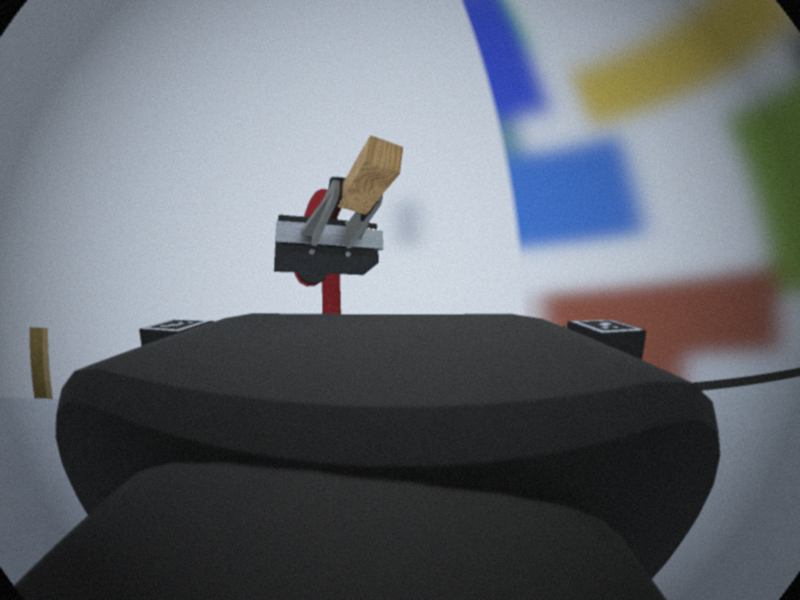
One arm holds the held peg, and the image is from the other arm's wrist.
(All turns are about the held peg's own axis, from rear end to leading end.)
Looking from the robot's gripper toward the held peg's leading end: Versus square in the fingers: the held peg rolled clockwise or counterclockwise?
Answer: Counterclockwise

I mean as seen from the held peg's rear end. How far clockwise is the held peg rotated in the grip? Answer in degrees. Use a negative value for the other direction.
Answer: -10

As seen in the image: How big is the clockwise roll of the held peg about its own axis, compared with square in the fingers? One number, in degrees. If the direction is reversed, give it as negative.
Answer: 10
